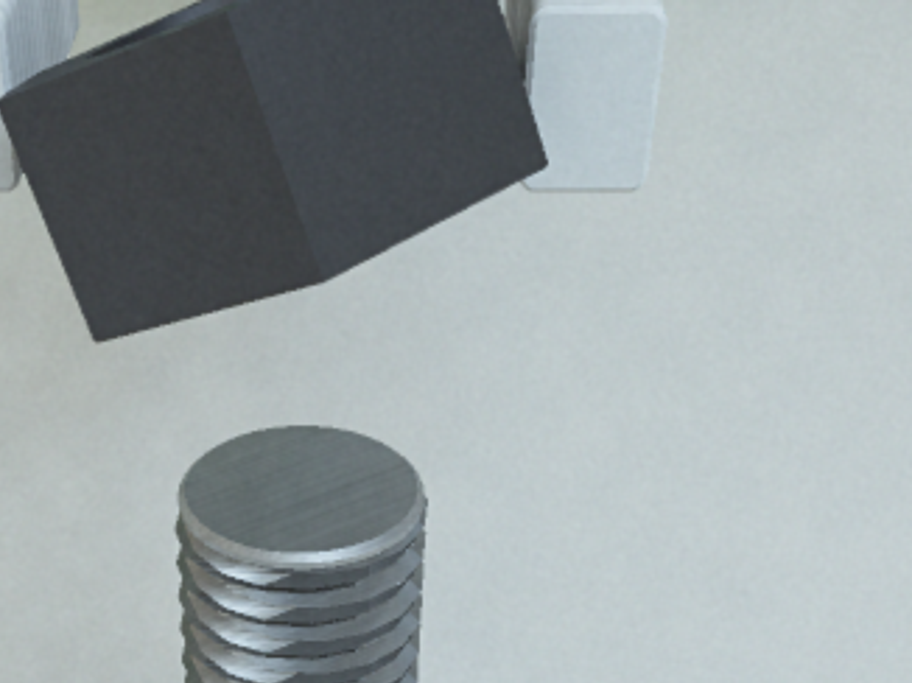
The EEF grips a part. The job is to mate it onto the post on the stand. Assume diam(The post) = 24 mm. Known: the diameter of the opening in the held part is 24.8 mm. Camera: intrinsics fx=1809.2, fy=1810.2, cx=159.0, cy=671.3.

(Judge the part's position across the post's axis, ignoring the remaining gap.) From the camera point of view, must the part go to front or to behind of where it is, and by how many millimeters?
To front, 1 mm
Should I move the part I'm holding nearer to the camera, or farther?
I should move it nearer.
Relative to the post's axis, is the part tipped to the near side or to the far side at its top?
far side
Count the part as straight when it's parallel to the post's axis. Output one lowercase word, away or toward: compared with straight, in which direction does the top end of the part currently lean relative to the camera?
away
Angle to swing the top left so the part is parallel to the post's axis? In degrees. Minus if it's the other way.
-20
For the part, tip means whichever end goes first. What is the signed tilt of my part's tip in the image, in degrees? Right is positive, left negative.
20°
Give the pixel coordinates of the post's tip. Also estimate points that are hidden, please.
(300, 486)
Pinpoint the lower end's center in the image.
(311, 235)
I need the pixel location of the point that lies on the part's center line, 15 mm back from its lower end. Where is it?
(249, 63)
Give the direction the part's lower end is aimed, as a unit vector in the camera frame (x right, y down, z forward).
[0.37, 0.86, 0.35]
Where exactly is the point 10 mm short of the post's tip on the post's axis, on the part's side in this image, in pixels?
(300, 392)
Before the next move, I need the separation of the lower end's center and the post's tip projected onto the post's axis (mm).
25 mm
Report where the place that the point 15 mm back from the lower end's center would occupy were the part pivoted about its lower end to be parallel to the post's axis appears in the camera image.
(311, 61)
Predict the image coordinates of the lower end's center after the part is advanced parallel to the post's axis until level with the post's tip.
(310, 478)
